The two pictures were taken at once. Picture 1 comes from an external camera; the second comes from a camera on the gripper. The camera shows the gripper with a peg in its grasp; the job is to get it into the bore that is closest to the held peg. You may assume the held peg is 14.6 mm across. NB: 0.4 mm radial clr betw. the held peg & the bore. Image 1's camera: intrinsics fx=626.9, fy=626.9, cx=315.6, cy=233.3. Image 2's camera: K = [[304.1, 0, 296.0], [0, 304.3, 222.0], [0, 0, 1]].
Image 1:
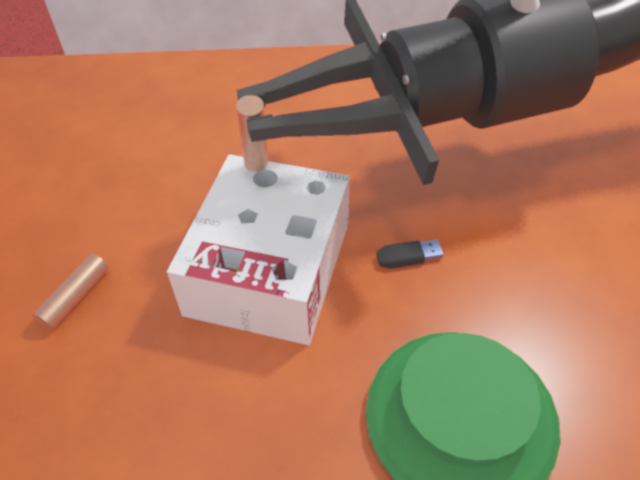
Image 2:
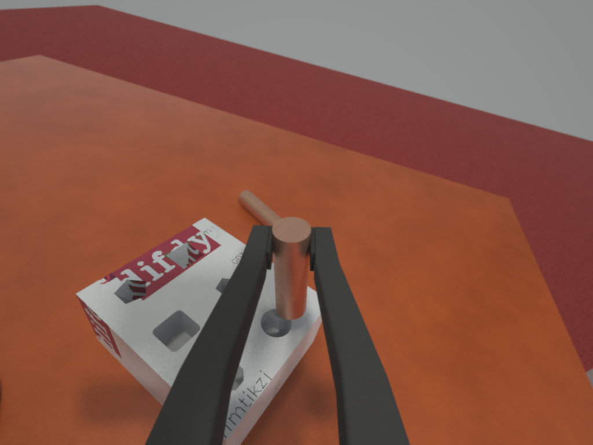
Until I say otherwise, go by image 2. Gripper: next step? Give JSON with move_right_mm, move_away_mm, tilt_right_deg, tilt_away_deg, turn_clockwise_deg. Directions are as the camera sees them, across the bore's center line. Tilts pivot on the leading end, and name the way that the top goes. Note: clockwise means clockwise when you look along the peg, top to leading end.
{"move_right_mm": -4.9, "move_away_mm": -4.6, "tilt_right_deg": 9, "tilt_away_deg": 1, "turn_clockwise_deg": 0}
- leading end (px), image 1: (255, 162)
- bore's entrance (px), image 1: (265, 178)
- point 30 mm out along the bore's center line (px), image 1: (260, 141)
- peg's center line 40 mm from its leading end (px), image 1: (251, 117)
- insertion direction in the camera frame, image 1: [0.03, 0.65, 0.76]
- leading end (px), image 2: (291, 306)
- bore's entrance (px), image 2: (276, 322)
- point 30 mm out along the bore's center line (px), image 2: (285, 285)
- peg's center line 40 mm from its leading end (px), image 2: (291, 247)
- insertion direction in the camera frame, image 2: [-0.17, 0.75, 0.64]
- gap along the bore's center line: 9.6 mm
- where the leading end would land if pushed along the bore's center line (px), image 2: (287, 317)
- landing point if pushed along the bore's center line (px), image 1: (257, 173)
